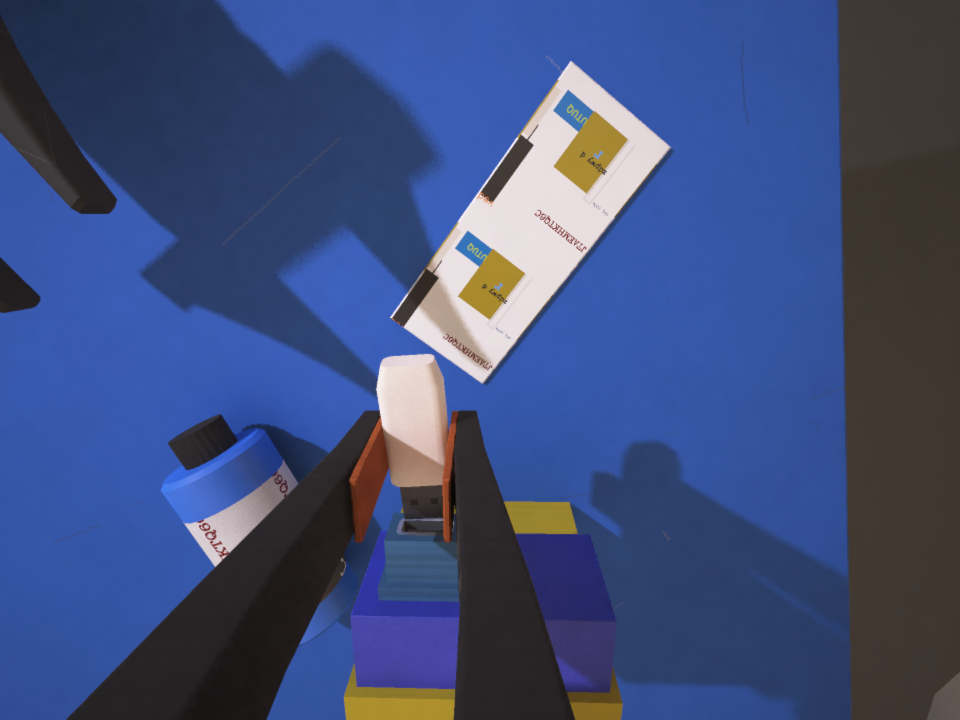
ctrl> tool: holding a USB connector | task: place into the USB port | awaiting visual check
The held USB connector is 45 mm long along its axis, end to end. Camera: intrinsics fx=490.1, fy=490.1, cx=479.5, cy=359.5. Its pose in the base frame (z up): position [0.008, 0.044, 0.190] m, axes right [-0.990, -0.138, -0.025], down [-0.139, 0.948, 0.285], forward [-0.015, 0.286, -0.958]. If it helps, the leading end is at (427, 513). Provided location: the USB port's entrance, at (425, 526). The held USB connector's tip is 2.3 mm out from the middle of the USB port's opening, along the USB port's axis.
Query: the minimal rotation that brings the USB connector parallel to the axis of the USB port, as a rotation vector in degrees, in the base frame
[5, 1, -4]

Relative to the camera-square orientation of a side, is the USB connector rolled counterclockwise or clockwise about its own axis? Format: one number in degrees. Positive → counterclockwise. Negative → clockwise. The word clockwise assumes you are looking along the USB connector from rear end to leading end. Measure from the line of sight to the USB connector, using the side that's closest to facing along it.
-10

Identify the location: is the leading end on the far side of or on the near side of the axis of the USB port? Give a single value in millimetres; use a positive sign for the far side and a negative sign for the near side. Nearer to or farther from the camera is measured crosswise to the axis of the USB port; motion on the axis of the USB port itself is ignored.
2.5

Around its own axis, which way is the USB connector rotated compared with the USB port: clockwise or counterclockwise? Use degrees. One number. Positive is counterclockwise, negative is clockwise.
1

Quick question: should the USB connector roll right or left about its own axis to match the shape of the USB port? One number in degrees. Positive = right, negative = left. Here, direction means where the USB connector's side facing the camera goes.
-1

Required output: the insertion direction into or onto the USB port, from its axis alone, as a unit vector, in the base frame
[-0.14, 0.99, 0.00]

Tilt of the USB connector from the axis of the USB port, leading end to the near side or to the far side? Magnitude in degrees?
4° to the far side

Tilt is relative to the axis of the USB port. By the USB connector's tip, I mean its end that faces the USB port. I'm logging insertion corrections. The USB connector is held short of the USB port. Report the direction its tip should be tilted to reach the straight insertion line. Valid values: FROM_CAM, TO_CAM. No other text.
TO_CAM

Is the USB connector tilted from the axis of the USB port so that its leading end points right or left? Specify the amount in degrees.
4° right

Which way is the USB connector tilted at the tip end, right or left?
Right
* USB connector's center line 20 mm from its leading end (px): (419, 450)
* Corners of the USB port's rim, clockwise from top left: (404, 520), (449, 521), (448, 532), (400, 532)
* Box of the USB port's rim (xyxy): [400, 520, 449, 532]
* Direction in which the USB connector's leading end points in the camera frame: [0.07, 0.93, 0.37]
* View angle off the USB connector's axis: 52°
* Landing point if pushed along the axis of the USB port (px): (427, 521)
